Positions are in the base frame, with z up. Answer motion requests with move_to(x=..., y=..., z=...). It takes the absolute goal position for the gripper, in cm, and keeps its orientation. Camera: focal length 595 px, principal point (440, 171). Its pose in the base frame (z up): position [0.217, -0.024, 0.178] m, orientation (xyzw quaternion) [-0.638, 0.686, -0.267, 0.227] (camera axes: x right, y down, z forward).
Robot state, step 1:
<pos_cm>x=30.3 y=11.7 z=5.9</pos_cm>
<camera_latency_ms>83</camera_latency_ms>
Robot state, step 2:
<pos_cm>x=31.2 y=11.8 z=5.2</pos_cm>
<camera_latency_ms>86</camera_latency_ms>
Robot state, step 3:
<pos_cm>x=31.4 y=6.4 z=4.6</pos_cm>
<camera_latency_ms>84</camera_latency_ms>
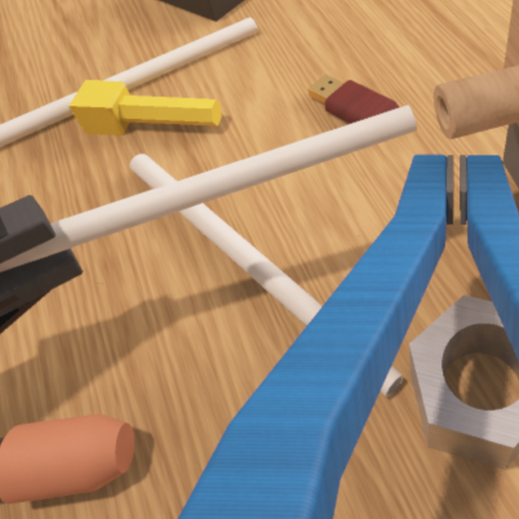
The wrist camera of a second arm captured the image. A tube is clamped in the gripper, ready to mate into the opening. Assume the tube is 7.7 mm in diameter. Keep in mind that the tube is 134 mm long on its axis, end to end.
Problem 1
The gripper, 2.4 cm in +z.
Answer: move_to(x=31.4, y=6.4, z=7.0)
